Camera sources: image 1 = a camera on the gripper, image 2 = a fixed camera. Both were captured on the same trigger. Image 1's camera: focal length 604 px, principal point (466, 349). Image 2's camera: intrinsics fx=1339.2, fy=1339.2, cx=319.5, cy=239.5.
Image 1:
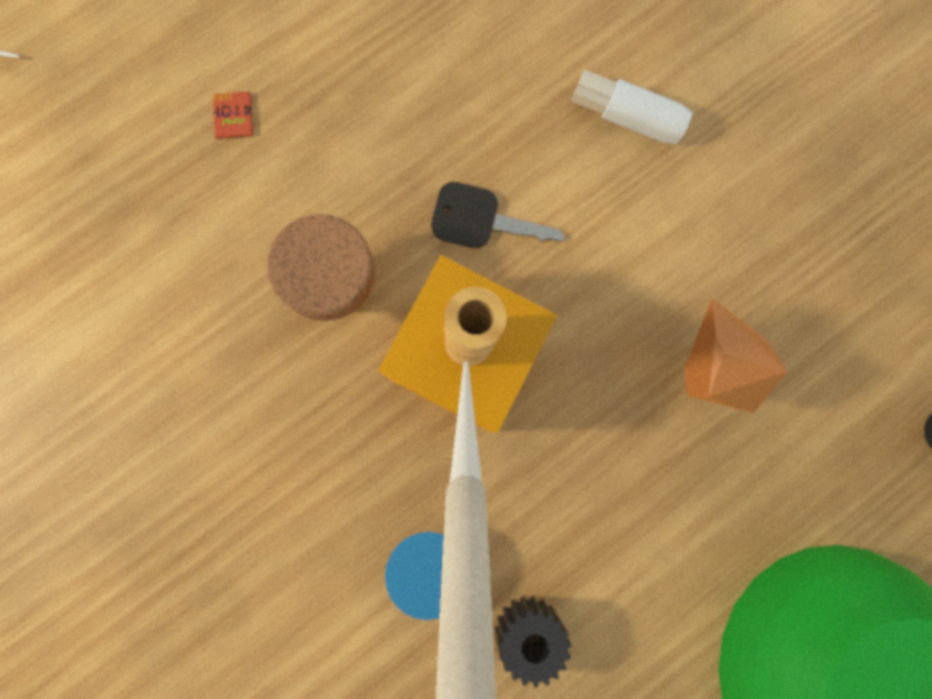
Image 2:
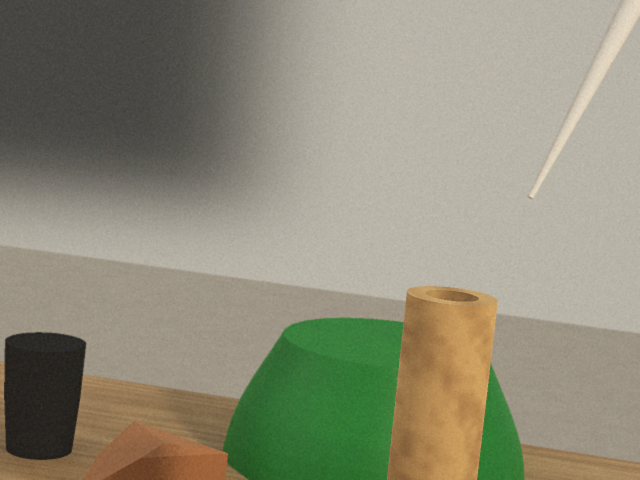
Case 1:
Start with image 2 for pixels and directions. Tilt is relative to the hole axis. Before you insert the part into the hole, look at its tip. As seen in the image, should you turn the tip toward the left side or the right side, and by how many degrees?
The right side, 20.6 degrees

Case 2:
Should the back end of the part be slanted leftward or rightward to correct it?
It should be slanted leftward.

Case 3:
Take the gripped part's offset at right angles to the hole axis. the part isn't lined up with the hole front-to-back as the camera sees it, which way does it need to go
forward, toward the camera

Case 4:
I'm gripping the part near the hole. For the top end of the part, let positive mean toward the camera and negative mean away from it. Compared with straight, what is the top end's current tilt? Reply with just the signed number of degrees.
-21.3

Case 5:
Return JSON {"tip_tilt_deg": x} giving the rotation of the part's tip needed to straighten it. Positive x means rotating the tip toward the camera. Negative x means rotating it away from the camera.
{"tip_tilt_deg": -21.3}

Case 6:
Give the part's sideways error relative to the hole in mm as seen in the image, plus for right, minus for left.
+12 mm
